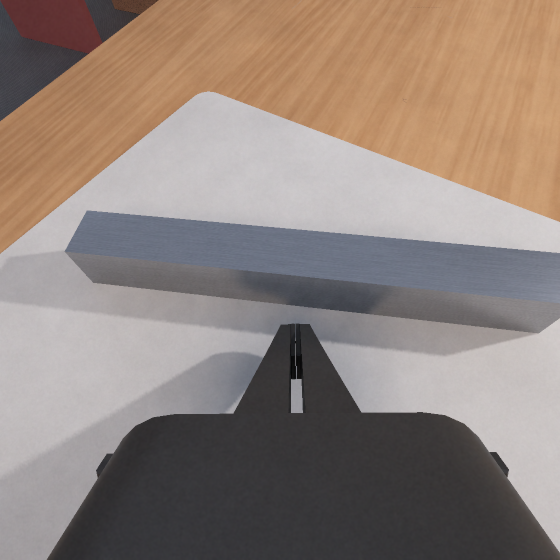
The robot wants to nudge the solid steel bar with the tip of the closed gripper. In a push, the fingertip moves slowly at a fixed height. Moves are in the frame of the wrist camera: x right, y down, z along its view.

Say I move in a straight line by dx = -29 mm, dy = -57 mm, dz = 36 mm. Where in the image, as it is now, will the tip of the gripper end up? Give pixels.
(239, 220)

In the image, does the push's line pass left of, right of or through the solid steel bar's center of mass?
Left of it

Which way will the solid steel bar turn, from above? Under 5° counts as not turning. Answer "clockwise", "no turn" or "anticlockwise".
clockwise
